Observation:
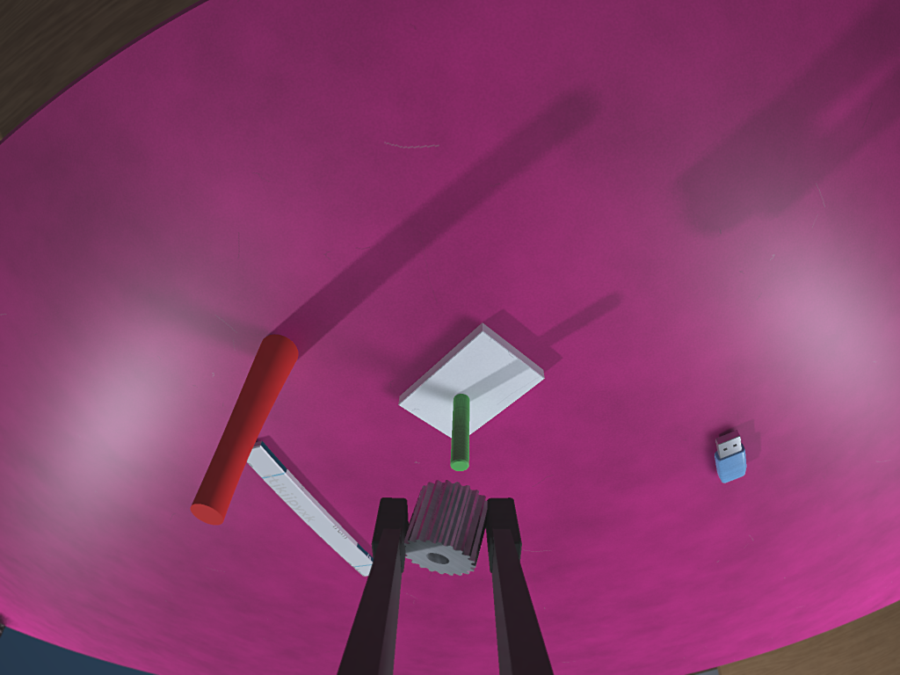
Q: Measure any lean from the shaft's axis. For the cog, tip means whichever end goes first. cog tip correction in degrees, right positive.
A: -12
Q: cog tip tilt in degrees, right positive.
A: 12
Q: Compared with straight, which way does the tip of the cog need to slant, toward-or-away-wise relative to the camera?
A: Away from the camera
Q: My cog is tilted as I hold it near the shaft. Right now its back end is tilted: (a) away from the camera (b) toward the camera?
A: a
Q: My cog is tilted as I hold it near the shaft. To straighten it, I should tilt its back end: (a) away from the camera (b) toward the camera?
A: b
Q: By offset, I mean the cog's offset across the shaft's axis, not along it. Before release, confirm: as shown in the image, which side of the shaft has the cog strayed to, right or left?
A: Left
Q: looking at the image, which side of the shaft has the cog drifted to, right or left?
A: left
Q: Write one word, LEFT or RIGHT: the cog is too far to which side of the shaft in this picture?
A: LEFT
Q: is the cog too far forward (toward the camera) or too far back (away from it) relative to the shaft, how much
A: too far forward, 12 mm
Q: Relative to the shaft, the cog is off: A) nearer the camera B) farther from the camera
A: A
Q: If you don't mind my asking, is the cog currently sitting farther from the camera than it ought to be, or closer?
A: closer
